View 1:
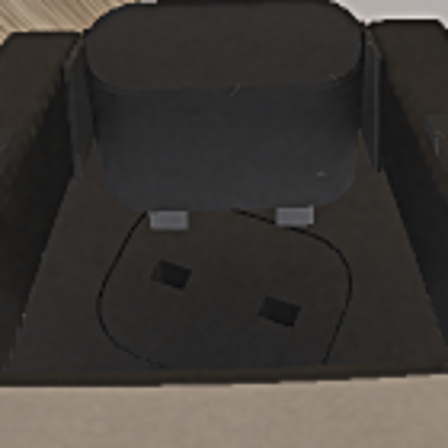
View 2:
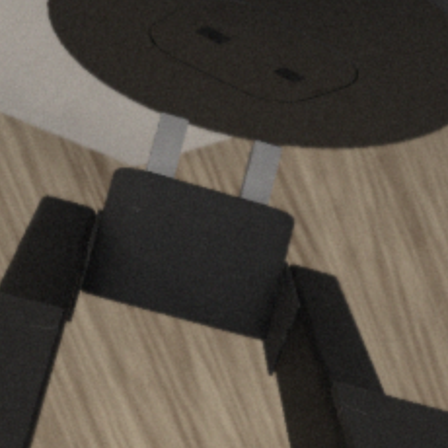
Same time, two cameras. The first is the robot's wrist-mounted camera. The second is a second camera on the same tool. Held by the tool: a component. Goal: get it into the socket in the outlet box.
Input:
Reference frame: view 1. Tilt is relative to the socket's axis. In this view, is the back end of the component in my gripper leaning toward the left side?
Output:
No
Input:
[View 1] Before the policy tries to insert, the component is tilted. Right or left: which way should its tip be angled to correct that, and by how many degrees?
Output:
Right, 1.7 degrees
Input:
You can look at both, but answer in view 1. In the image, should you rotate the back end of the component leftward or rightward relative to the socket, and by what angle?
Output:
Leftward, 1.7°
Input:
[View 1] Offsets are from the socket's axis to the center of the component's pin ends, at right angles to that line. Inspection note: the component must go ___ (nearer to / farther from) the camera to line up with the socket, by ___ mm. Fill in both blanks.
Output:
Nearer to, 5.6 mm
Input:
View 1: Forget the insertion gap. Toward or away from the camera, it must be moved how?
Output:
Toward the camera
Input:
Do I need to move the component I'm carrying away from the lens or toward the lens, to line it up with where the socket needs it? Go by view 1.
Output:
I need to move it toward the lens.
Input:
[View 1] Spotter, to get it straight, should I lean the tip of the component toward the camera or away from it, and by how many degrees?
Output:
Away from the camera, 6.3°
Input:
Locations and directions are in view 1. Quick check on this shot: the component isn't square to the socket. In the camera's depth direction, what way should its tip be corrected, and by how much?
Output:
Away from the camera, 6.3°
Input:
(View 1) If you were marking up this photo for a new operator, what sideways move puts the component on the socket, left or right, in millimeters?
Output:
Left, 2.8 mm
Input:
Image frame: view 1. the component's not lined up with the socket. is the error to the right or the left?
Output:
to the right
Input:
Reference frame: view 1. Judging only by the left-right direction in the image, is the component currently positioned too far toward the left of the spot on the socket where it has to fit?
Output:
No
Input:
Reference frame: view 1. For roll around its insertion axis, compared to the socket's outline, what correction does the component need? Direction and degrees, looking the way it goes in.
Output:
Clockwise 23.5°
